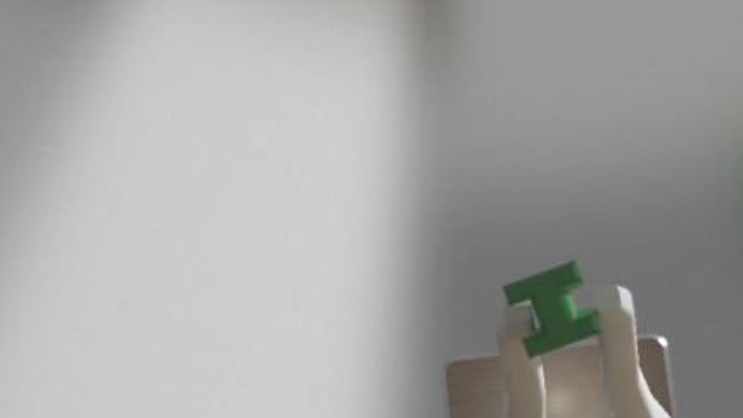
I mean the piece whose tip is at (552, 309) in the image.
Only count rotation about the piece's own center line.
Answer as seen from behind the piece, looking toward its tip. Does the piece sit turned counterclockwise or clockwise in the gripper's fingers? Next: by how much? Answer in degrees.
Clockwise, 13 degrees
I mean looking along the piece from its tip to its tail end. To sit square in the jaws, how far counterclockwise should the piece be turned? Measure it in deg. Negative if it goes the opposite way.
-13
